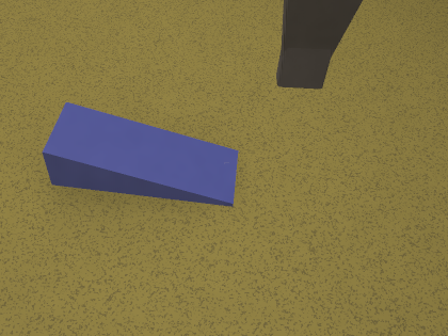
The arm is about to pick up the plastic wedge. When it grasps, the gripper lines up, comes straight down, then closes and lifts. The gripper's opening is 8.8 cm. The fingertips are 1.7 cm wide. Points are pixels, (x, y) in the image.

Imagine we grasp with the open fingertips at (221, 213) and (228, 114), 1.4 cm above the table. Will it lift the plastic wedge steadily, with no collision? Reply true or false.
false
